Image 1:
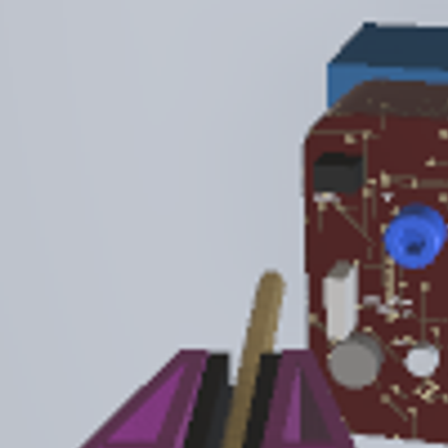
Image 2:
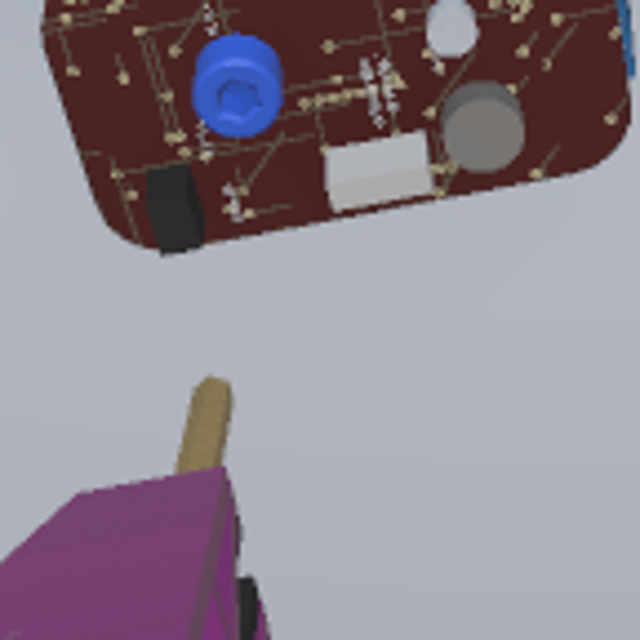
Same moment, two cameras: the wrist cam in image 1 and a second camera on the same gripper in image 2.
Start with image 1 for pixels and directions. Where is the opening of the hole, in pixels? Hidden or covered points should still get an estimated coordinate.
(410, 242)
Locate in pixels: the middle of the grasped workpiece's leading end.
(271, 282)
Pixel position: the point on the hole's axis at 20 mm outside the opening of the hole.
(376, 294)
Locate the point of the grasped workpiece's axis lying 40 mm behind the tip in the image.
(241, 429)
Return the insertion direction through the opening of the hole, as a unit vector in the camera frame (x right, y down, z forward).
[0.24, -0.41, 0.88]
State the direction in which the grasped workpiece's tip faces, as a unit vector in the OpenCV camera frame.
[0.00, -0.43, 0.90]
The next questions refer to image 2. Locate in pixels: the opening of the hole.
(237, 101)
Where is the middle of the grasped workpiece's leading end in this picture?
(214, 393)
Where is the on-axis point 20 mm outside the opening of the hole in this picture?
(232, 214)
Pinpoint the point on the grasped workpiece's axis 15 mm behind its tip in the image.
(199, 465)
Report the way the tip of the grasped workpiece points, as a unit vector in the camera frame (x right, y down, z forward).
[0.00, -0.43, 0.90]
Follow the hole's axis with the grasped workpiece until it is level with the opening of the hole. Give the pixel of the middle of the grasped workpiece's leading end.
(222, 213)
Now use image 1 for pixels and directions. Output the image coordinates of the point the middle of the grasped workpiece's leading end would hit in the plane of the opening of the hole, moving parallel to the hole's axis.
(334, 208)
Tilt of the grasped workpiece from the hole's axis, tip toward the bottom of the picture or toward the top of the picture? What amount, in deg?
0 degrees
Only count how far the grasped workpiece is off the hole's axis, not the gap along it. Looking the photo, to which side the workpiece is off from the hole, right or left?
Left
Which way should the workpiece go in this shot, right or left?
It should go right.
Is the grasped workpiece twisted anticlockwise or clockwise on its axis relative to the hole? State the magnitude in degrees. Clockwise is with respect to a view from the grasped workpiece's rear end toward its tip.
Can't tell exactly from this view: probably between 20 degrees clockwise and 10 degrees anticlockwise. I'd look again from closer, or from another side.
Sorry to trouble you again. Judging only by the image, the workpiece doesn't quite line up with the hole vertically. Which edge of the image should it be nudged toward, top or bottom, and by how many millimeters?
Bottom, 4.3 mm
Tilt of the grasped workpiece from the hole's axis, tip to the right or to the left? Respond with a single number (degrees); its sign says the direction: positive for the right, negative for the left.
-14
